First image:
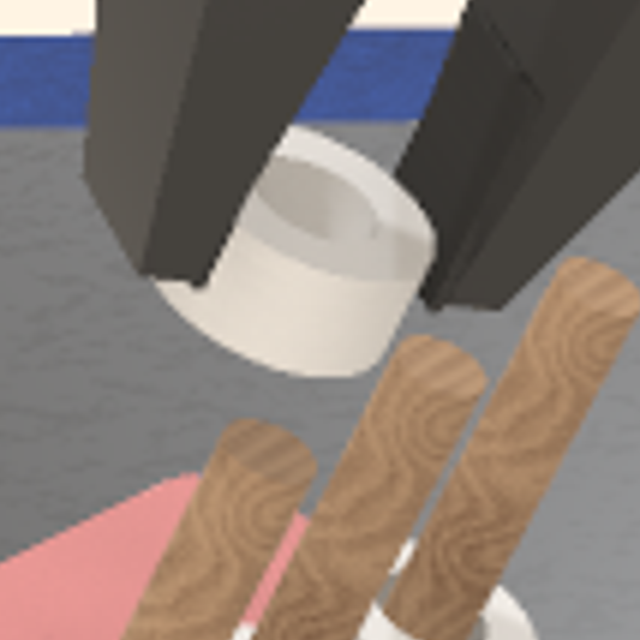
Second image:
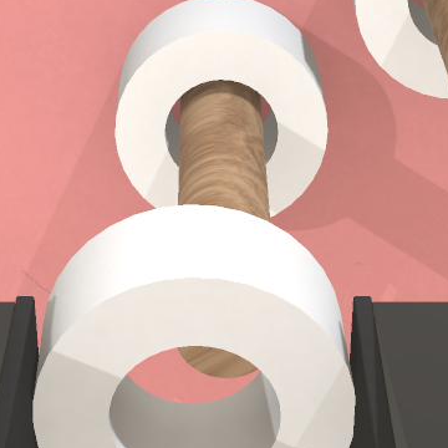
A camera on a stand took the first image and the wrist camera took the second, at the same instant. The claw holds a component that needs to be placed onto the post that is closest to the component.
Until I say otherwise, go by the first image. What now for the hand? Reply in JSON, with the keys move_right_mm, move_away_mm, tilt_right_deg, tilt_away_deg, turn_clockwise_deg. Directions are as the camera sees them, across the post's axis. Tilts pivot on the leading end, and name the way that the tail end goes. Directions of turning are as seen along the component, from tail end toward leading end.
{"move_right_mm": 7.0, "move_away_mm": -4.1, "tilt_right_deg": -1, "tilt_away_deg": -1, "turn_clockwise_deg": 0}
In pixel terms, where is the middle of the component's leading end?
(265, 297)
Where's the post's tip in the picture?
(270, 451)
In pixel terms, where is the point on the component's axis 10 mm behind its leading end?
(306, 216)
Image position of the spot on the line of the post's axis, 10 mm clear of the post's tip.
(309, 371)
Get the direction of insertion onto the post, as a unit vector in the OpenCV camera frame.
[-0.44, 0.75, 0.49]
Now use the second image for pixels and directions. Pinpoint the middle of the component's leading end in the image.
(192, 337)
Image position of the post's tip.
(226, 334)
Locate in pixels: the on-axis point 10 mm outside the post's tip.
(228, 393)
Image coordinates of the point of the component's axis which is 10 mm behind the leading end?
(194, 404)
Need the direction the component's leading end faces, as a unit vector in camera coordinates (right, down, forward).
[-0.03, -0.58, 0.81]
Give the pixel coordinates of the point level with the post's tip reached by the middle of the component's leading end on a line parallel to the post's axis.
(193, 263)
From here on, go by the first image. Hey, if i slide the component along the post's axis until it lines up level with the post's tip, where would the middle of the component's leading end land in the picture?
(215, 400)
